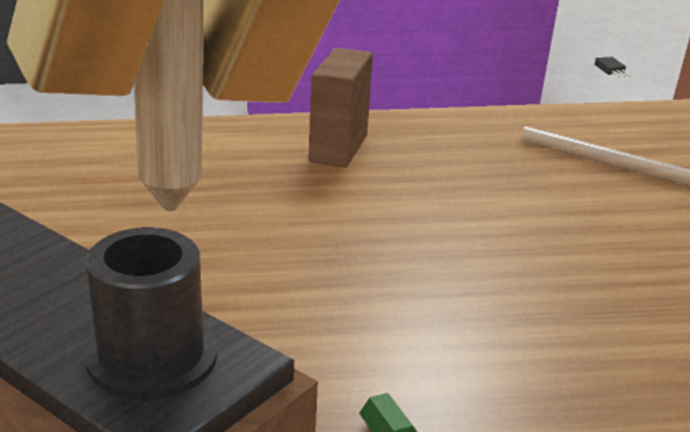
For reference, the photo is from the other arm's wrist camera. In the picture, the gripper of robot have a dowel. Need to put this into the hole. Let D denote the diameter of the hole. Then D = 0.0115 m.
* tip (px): (170, 207)
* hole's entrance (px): (143, 254)
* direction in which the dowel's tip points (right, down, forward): [-0.04, 0.81, 0.58]
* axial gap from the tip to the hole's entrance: 4 mm
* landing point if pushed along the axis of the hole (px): (171, 231)
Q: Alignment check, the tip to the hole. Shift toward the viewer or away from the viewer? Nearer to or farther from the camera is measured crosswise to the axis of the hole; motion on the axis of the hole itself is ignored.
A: toward
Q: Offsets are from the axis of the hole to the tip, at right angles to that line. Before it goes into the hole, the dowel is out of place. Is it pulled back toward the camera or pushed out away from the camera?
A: Pushed out
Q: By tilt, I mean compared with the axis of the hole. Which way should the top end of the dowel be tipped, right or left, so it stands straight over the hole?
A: It should be tipped left.
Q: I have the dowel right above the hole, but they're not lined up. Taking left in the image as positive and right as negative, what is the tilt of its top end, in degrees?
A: -2°
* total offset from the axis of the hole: 7 mm
